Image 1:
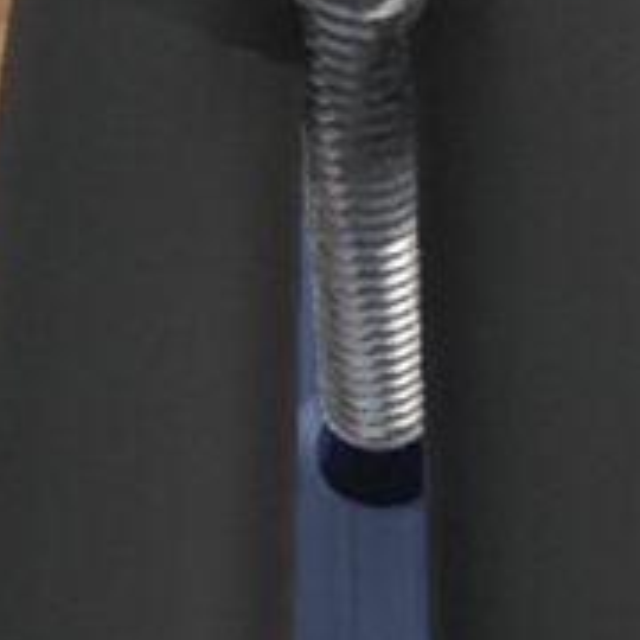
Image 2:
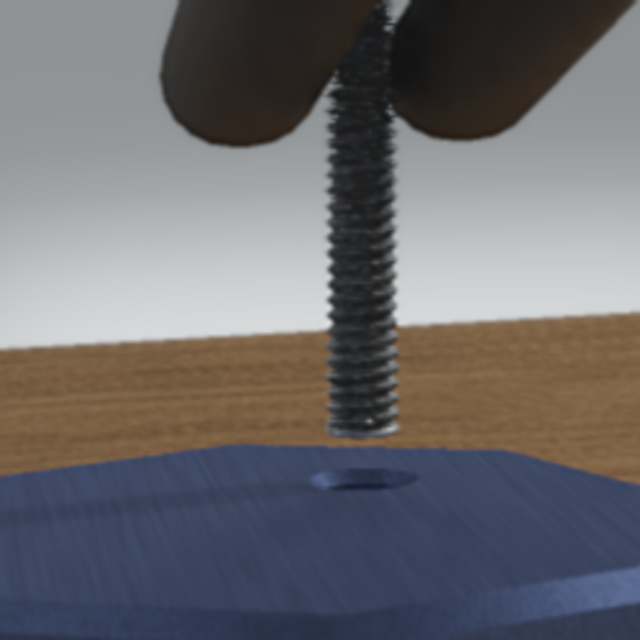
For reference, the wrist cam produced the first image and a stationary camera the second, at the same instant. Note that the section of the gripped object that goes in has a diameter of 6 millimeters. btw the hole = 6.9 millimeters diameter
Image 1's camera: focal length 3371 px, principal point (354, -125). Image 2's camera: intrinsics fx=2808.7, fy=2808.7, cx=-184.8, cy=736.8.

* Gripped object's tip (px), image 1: (379, 402)
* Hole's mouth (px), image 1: (381, 438)
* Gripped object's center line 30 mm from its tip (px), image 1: (361, 22)
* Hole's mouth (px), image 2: (362, 479)
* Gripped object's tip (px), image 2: (362, 432)
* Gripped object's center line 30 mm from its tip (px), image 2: (361, 52)
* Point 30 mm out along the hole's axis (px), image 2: (360, 104)
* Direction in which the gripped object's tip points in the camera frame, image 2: [0.06, 0.96, 0.29]
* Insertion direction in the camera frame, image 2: [0.06, 0.96, 0.28]
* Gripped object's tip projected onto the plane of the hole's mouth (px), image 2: (362, 480)
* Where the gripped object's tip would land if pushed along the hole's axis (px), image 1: (381, 445)
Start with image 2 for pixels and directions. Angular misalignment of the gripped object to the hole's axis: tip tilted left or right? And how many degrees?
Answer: 0°
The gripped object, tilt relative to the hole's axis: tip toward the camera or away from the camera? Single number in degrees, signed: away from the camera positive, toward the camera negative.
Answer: 0
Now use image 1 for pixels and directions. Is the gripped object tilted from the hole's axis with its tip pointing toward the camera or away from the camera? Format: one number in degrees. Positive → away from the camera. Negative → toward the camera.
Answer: 0
